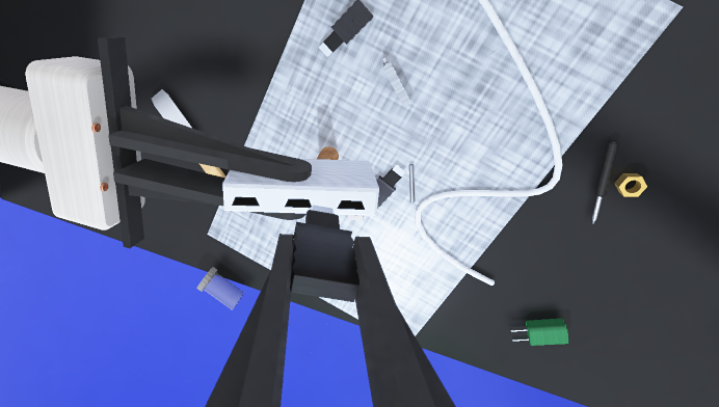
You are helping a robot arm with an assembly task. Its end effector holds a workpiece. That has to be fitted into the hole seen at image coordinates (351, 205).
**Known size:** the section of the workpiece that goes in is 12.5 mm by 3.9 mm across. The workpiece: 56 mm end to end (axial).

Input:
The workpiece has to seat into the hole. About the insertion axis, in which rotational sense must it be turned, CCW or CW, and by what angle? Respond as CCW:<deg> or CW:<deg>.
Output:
CCW:8.8

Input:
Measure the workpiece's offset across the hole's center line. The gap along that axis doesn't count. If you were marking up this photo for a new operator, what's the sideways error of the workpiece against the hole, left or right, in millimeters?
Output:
Left, 13.5 mm

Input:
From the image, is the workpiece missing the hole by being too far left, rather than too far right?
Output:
Yes

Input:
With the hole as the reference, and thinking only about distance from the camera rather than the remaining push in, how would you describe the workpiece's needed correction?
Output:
Further from the camera
